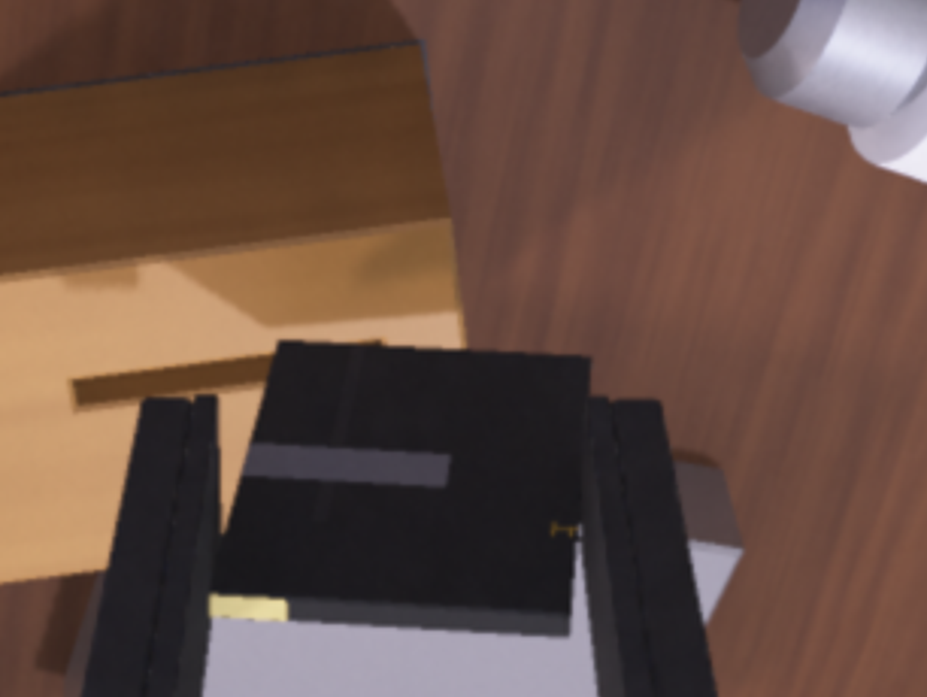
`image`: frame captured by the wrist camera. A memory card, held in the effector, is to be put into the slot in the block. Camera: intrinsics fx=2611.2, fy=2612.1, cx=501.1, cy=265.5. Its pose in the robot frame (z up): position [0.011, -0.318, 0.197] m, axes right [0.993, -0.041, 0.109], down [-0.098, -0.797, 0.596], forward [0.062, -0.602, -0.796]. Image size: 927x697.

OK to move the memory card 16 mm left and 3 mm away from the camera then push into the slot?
Not yet. Swing the memory card's tail end 10 degrees right and 3 degrees toward the camera, pivoting on its leading end. Roll it 7 degrees counterclockwise, as seen from its tail end. Then make that move, and push it straight in.
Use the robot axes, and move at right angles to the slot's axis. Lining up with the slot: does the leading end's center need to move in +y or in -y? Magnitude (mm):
-y, 3 mm
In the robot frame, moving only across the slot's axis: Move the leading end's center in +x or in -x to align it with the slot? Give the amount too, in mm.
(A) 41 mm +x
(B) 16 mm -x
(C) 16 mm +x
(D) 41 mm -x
B
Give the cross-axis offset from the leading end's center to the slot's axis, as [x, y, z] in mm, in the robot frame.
[-15.9, -2.5, 0.3]
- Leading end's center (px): (434, 357)
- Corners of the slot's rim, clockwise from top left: (71, 381), (382, 341), (385, 368), (76, 408)
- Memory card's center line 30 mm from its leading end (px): (391, 598)
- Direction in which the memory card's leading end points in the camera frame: [0.07, -0.50, 0.86]
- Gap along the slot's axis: 5 mm
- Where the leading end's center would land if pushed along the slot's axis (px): (430, 326)
